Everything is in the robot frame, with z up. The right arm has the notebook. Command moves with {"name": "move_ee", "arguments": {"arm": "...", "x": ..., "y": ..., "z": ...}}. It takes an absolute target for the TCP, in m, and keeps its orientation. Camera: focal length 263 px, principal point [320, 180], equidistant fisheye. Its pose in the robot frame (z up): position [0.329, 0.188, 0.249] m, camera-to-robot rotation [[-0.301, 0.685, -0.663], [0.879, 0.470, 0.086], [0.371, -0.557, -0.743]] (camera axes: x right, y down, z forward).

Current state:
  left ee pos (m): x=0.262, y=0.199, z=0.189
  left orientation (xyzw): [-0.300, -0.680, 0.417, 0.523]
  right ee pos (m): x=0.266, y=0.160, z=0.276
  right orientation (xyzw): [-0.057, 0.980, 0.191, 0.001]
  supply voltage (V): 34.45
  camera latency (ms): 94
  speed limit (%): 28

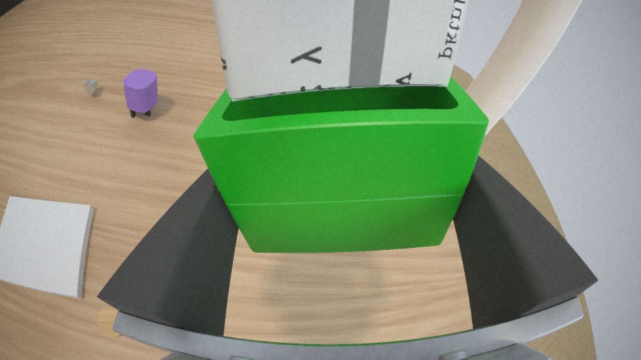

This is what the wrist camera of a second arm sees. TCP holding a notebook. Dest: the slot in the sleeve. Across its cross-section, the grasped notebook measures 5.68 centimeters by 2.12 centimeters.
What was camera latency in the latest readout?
94 ms
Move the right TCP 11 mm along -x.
{"name": "move_ee", "arguments": {"arm": "right", "x": 0.255, "y": 0.160, "z": 0.276}}
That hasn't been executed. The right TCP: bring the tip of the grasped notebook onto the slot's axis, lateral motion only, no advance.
{"name": "move_ee", "arguments": {"arm": "right", "x": 0.270, "y": 0.160, "z": 0.276}}
